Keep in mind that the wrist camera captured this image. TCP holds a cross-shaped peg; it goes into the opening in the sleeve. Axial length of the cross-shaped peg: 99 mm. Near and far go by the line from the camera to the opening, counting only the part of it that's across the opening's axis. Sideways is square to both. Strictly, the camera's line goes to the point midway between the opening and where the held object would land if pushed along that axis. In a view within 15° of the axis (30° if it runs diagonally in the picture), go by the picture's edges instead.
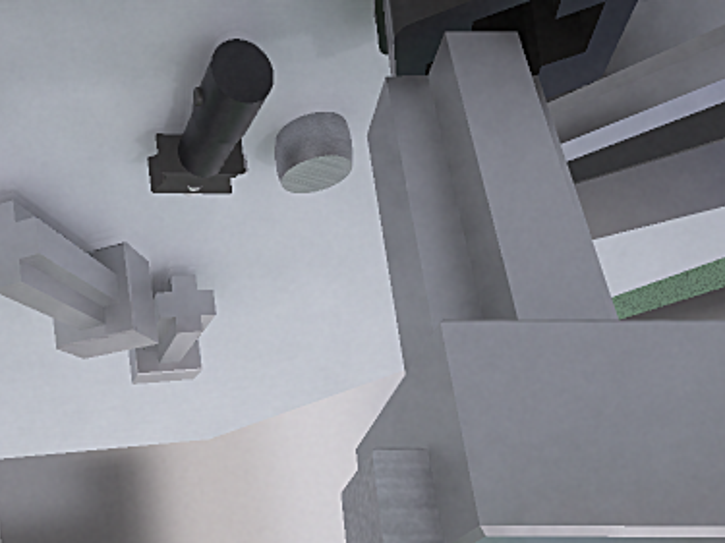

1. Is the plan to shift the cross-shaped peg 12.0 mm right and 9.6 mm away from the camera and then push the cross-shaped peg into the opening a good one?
Not yet. Swing the cross-shaped peg's back end 4° left and 21° away from the camera, pivoting on its tip. Roll it 23° counterclockwise, as seen from its back end. Then make that move, and guide it straight in.
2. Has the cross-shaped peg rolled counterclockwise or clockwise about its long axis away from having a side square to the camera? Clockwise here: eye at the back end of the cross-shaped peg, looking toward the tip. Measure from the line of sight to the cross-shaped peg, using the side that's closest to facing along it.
Clockwise
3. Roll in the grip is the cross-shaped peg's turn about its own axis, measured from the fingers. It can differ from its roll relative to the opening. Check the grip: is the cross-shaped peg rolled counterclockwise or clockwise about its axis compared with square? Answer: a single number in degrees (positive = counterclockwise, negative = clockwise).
0
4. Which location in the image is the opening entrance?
(506, 58)
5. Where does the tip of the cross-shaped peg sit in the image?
(447, 106)
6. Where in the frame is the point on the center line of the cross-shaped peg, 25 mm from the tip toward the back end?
(469, 195)
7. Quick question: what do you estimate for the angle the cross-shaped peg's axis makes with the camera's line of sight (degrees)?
41°
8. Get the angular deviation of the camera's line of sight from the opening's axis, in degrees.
61°
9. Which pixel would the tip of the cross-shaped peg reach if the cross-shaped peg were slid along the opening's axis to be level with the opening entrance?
(441, 59)
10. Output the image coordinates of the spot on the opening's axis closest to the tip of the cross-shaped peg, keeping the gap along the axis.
(513, 104)
